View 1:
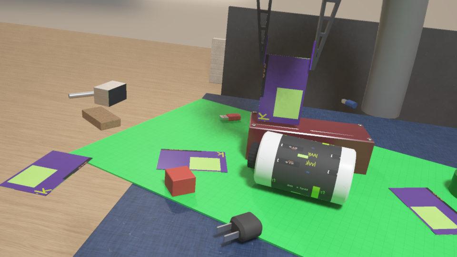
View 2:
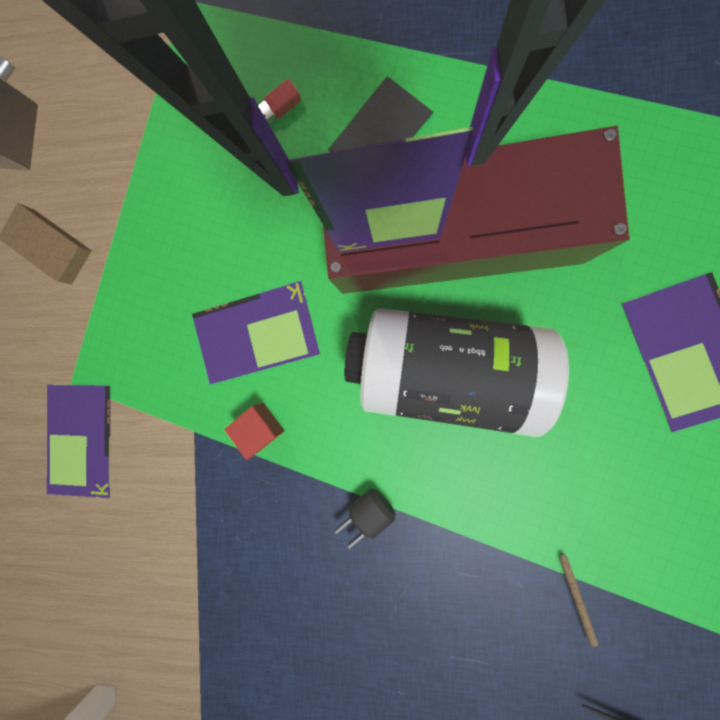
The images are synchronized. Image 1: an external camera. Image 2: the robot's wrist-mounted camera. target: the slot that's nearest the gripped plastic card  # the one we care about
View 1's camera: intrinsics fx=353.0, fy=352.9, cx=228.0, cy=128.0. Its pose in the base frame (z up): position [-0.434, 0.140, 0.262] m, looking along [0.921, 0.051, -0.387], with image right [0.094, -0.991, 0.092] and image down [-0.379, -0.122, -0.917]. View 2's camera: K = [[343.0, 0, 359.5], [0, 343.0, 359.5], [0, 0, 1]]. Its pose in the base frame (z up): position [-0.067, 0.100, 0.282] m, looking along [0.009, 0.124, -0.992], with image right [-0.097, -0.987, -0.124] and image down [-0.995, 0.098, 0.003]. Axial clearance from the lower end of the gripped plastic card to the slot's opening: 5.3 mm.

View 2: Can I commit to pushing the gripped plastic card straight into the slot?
Yes. It's lined up and straight, so slide it straight in.
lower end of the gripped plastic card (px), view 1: (277, 122)
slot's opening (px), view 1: (277, 126)
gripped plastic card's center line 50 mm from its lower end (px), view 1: (283, 85)
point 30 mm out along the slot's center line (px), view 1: (280, 104)
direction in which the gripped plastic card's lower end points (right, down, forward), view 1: [-0.09, 0.92, 0.39]
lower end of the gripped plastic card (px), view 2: (388, 244)
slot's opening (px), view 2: (389, 247)
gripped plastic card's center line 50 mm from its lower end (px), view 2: (383, 202)
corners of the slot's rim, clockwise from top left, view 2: (342, 253), (437, 240), (437, 242), (342, 255)
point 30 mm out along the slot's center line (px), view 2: (386, 227)
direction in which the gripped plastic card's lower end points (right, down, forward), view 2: [0.13, 0.00, 0.99]
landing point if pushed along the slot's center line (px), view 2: (389, 247)
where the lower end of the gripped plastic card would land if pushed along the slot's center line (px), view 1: (277, 126)
